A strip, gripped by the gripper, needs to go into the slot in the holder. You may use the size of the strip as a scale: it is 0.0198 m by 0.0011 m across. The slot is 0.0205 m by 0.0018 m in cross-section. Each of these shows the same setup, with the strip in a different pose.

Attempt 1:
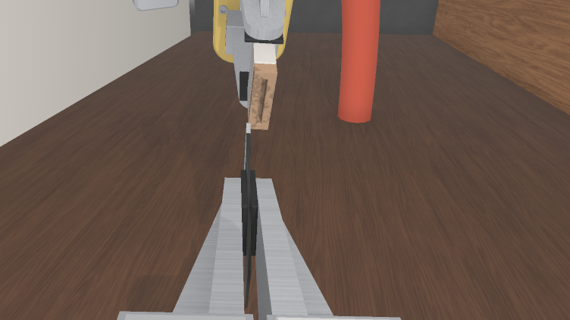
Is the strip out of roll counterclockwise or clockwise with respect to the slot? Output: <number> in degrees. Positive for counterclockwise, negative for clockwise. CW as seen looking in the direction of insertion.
2.4
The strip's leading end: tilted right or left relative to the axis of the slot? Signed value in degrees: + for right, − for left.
0.2
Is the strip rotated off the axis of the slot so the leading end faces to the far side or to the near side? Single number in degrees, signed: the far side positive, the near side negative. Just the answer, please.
0.7
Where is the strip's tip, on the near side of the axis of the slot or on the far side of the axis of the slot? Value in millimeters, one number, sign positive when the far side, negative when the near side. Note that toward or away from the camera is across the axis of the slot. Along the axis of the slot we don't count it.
-3.6
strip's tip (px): (247, 146)
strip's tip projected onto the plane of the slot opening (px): (246, 95)
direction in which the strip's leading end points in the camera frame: [0.02, -0.71, 0.71]

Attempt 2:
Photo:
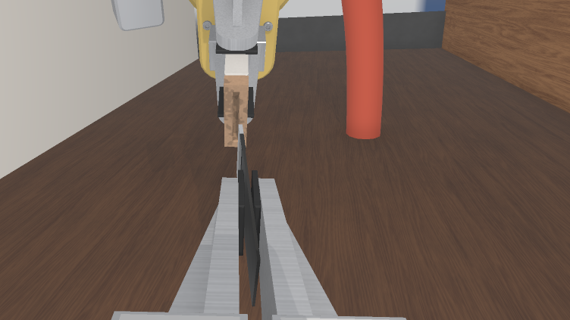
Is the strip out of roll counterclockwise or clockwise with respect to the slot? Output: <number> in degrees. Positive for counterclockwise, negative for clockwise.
-1.0
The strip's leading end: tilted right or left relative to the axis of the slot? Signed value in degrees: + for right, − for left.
-5.2
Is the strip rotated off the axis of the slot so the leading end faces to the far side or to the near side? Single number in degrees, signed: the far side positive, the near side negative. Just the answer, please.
2.4
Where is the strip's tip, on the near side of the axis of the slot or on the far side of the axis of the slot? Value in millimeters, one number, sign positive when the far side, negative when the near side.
2.3
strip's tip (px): (239, 149)
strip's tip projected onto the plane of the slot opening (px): (239, 123)
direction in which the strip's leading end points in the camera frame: [-0.08, -0.64, 0.76]

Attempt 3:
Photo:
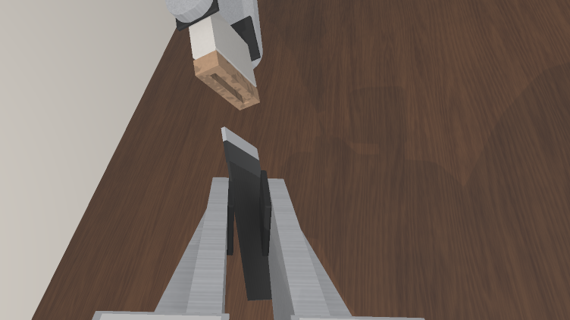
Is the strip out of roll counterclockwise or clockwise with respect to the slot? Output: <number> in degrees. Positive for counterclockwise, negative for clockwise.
0.5
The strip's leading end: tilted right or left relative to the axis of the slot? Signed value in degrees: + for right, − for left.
0.5
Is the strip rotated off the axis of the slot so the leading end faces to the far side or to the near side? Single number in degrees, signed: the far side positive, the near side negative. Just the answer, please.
1.1
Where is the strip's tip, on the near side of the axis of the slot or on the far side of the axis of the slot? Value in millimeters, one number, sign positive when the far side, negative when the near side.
4.1
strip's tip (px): (240, 138)
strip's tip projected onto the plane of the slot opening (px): (232, 96)
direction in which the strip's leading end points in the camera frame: [-0.15, -0.88, 0.45]

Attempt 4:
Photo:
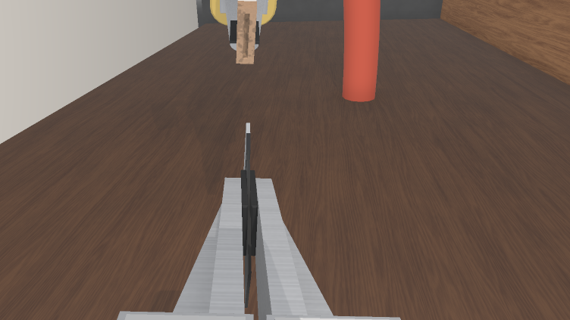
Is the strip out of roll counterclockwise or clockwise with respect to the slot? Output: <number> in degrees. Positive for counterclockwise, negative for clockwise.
0.0
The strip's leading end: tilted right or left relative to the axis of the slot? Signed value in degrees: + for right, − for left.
0.0
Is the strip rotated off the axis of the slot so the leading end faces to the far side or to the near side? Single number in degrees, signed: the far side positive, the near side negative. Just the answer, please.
0.0
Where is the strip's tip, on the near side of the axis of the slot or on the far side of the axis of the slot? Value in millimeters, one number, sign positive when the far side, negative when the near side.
0.0
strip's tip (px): (246, 146)
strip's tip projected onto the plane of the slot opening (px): (246, 37)
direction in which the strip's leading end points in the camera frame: [0.02, -0.72, 0.69]

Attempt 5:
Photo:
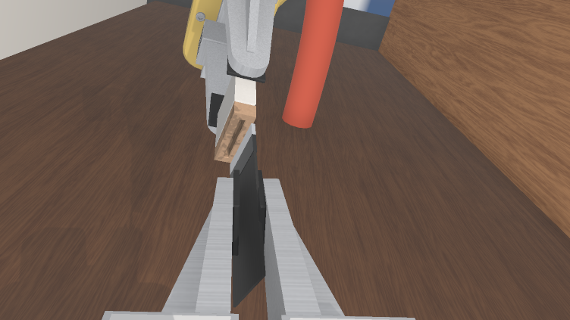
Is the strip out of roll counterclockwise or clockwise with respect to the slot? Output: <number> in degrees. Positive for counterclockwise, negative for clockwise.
-1.9
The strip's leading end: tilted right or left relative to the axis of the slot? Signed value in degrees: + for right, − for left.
-2.7
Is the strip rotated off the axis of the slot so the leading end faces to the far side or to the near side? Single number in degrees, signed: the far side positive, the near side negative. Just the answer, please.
1.3
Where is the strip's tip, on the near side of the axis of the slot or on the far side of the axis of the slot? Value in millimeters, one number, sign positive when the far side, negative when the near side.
-12.0
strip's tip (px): (241, 145)
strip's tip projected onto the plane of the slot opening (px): (242, 116)
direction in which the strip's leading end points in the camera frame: [-0.02, -0.74, 0.68]

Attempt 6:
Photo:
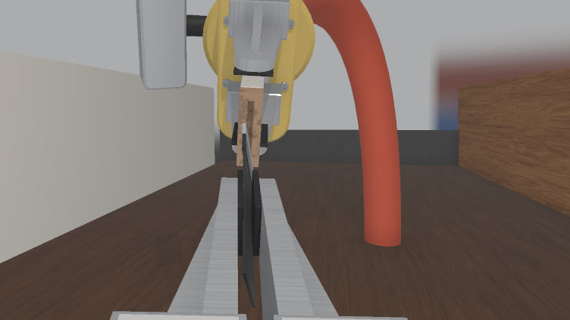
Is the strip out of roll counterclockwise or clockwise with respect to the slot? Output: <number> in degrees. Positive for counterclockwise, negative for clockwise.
8.5
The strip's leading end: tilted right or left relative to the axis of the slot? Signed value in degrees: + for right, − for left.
-4.7
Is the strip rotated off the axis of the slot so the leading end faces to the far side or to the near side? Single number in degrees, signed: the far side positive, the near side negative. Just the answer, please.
-20.3
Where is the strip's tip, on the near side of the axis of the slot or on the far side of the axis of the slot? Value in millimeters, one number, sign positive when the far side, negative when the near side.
0.2
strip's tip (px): (247, 146)
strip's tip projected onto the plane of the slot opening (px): (249, 132)
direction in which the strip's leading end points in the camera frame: [0.02, -0.72, 0.69]

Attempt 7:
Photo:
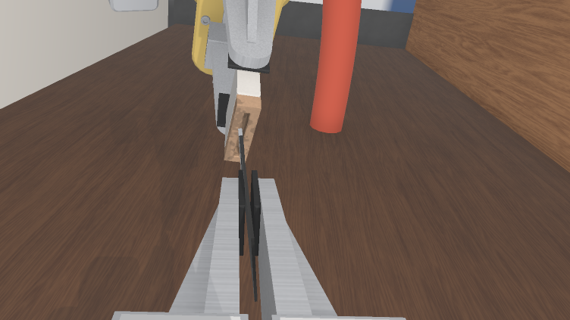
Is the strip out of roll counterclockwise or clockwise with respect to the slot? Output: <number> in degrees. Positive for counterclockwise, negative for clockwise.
12.7
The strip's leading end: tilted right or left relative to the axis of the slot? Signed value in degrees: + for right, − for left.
-3.7
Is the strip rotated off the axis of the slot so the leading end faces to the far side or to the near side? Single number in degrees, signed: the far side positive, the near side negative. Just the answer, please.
15.8
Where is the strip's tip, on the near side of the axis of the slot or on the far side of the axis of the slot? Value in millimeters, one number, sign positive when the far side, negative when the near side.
0.1
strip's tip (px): (241, 156)
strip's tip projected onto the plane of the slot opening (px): (241, 136)
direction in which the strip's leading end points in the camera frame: [-0.05, -0.51, 0.86]

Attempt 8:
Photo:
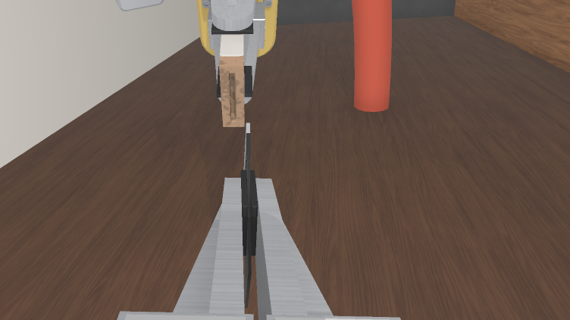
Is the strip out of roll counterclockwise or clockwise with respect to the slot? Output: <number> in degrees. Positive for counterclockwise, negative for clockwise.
-2.3
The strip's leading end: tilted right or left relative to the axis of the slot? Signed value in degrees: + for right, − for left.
0.0
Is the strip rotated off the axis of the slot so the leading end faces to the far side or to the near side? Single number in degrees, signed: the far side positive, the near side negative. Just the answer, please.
0.0
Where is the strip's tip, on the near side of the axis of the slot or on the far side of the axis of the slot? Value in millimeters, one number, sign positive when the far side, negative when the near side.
3.4
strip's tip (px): (246, 146)
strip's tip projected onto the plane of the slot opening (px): (246, 106)
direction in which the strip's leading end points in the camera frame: [0.02, -0.72, 0.69]
